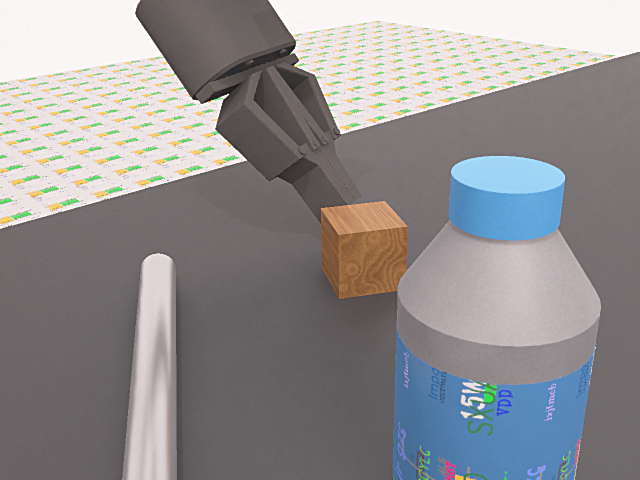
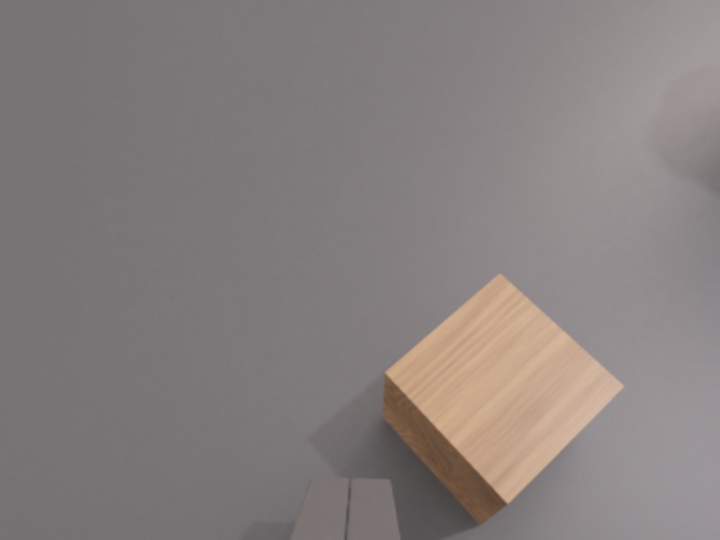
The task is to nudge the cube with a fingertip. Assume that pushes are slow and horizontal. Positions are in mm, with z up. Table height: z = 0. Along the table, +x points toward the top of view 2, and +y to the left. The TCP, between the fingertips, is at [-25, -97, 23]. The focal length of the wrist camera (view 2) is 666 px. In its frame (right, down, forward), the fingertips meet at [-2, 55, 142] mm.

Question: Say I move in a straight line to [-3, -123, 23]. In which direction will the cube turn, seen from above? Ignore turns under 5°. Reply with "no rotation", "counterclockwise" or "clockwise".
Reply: no rotation

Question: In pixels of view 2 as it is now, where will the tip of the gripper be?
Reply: [465, 427]
